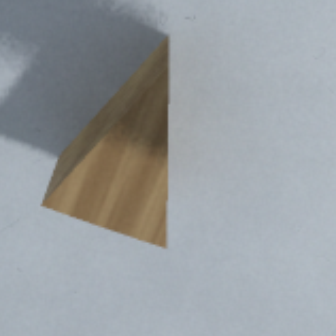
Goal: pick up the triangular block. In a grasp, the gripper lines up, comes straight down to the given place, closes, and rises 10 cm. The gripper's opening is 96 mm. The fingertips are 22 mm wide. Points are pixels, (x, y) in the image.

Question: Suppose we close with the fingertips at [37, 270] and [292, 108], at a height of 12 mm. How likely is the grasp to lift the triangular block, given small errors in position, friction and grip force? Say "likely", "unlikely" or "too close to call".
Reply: too close to call
